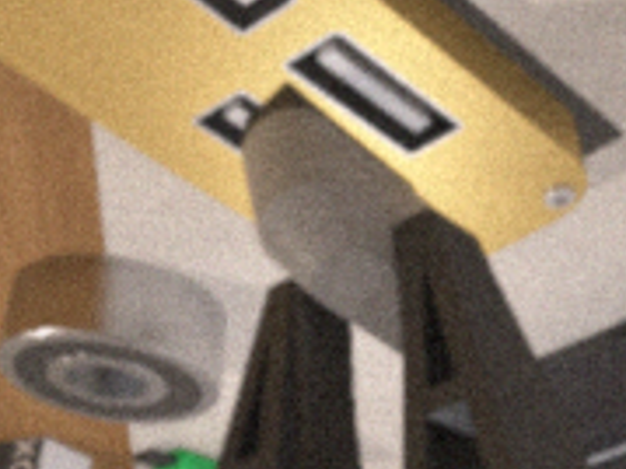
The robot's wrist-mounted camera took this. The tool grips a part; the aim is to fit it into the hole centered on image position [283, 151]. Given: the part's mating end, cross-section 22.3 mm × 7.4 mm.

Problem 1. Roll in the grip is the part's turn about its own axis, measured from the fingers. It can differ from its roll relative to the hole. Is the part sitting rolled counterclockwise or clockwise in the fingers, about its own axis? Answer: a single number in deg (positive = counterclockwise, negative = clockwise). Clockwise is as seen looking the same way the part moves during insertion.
2
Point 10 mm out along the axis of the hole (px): [283, 217]
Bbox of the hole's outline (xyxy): [193, 91, 368, 204]
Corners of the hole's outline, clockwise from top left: [193, 121], [241, 91], [368, 178], [321, 204]
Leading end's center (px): [330, 153]

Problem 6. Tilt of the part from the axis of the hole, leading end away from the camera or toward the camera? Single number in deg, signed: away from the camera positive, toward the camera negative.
20

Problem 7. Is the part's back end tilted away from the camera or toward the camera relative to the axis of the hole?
Toward

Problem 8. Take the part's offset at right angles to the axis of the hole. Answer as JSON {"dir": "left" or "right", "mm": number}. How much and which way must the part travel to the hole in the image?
{"dir": "left", "mm": 6}

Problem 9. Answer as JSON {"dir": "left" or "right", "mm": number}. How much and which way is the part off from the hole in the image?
{"dir": "right", "mm": 6}
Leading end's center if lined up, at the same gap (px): [283, 170]
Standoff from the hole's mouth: 3 mm

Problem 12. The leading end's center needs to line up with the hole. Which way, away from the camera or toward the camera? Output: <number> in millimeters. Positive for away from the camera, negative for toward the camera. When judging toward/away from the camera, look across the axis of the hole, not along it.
3

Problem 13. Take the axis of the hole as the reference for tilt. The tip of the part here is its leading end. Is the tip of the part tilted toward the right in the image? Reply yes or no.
no

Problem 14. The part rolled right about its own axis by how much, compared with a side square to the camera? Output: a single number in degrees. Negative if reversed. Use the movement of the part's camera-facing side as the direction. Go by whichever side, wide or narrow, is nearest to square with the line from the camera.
-27
